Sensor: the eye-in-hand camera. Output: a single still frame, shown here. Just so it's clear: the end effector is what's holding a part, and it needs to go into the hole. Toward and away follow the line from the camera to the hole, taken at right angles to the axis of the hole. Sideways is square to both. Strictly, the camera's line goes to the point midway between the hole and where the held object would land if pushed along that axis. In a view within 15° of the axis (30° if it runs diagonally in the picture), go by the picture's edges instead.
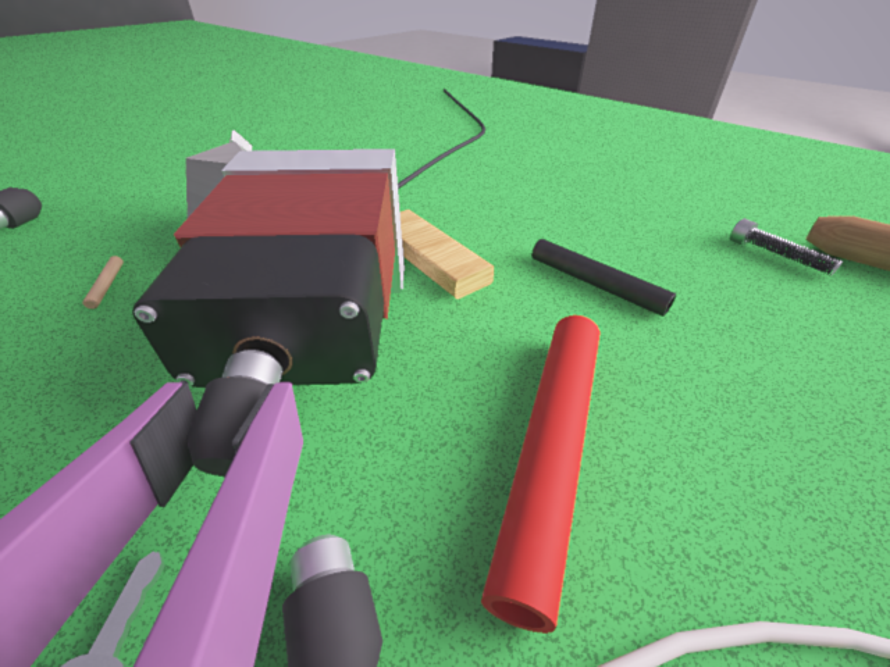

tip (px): [257, 360]
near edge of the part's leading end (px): [261, 351]
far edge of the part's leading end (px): [253, 368]
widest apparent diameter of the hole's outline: 55 px
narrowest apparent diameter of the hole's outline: 34 px
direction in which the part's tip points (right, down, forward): [0.00, -0.79, 0.61]
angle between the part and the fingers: 23.6 deg
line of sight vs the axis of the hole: 48.5 deg
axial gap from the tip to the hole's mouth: 0.1 cm
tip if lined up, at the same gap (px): [262, 360]
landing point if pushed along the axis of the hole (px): [258, 357]

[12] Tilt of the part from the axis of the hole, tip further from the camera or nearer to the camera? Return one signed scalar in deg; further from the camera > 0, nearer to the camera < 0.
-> -9.8

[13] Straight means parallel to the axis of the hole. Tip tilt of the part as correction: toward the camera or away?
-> As correction, the tip should be tilted 9.8° away from the camera.

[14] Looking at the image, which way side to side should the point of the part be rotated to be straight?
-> Right
